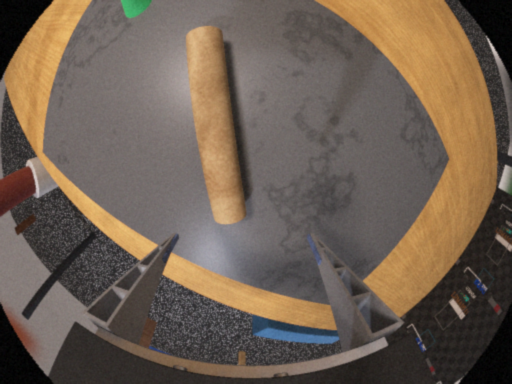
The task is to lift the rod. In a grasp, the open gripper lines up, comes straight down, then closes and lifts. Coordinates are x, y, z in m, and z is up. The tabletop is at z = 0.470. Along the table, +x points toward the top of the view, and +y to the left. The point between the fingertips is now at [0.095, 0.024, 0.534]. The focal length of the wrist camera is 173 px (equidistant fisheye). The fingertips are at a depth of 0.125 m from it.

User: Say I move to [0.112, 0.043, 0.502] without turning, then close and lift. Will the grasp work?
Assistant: No

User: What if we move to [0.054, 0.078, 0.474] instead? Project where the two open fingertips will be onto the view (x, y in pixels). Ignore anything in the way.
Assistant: [164, 231] and [242, 234]

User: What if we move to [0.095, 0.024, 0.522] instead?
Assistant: [183, 227] and [303, 227]

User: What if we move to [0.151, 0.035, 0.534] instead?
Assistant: [151, 166] and [301, 162]

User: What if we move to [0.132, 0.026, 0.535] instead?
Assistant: [166, 193] and [313, 192]
